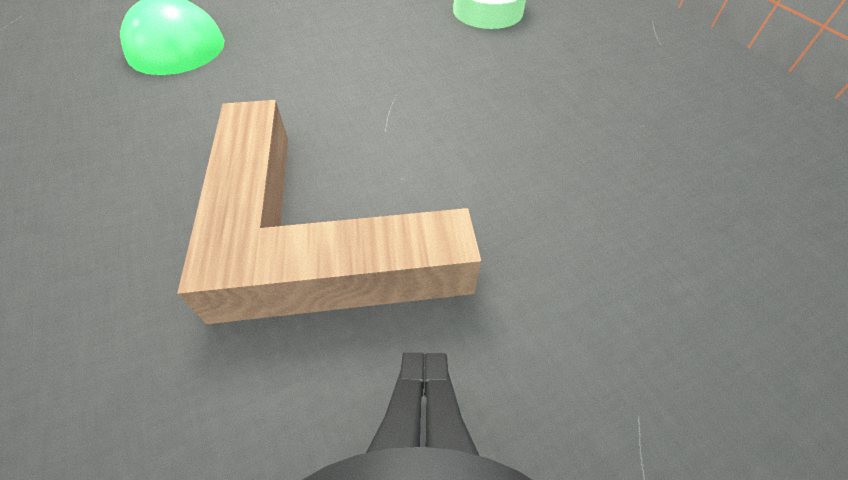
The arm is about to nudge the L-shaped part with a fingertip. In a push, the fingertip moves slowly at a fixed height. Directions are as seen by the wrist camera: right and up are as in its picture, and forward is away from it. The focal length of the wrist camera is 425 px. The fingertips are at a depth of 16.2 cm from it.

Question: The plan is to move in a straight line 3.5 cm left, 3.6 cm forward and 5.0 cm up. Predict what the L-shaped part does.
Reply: It slides, and turns counterclockwise by about 10° (seen from above).

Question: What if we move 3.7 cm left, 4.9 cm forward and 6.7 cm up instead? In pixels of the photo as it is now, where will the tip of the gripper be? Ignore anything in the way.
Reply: (349, 198)

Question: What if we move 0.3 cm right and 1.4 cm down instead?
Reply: (433, 396)

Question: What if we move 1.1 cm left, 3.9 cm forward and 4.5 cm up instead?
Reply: (401, 241)
